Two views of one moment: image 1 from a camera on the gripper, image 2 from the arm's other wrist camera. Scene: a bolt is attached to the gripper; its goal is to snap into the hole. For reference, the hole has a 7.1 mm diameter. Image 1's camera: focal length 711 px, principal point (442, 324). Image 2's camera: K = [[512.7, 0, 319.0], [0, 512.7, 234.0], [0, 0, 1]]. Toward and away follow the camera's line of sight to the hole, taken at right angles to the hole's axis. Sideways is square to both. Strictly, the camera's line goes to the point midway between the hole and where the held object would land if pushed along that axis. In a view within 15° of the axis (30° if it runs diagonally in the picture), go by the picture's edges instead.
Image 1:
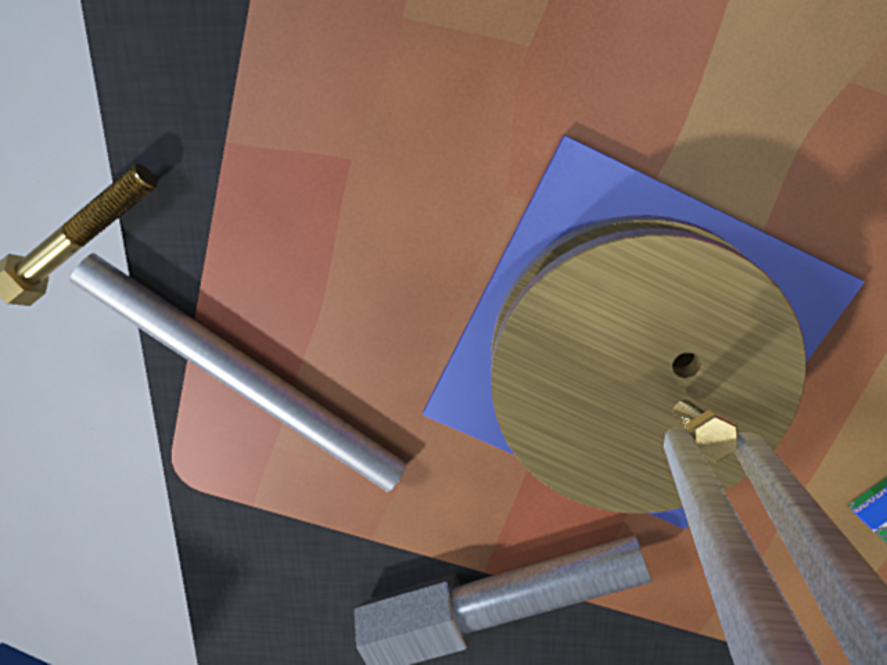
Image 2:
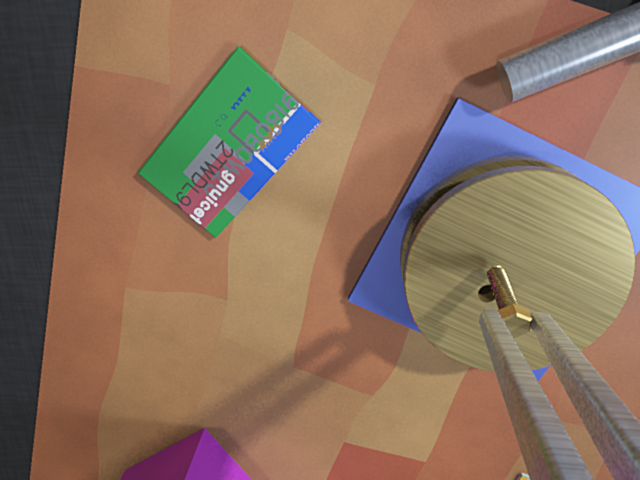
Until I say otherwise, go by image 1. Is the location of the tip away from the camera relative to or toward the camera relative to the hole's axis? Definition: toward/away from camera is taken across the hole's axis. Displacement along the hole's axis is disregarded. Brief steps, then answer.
Image 1: tip at (684, 410), hole at (686, 365)
Image 2: tip at (495, 272), hole at (487, 293)
Let g be the gap along the axis, d the offset away from image 1's camera, and s the offset to the right in image 1
s ≈ -5.8 mm
In image 1 it looks 9.6 mm out along the axis: 0.47 g + 0.88 d + 0.03 s = 9.6
In image 2 it looks -5.5 mm out along the axis: 0.51 g - 0.86 d + 0.04 s = -5.5
Solving: g = 4.4 mm, d = 8.7 mm
Answer: Away
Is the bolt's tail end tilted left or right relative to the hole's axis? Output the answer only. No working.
Right
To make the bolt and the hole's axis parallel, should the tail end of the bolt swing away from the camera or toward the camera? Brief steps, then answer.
Tip at (684, 410)
20 mm back along its center line: (708, 432)
If it were straight, that would be at (707, 453)
The difference has a component of 16.9 px toward the camera
At about 3.92 px/mm, that's 16.9 / 3.92 = 4.3 mm
Its tail end leans asin(4.3 / 20) = 12° that way, so its tip points away from the camera
Answer: Away
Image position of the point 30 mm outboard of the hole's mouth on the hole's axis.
(722, 424)
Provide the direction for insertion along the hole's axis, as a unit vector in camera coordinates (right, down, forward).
[0.07, -0.36, 0.93]
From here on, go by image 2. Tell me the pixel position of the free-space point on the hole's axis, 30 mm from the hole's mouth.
(511, 340)
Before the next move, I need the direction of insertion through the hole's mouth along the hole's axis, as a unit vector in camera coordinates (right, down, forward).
[0.07, -0.36, 0.93]
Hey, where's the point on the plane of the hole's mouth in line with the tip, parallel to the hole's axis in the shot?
(492, 266)
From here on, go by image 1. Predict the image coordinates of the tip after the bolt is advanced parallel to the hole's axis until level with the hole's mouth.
(680, 402)
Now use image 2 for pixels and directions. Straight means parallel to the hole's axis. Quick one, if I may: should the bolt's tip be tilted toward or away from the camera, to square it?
Away
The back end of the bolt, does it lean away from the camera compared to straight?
Yes
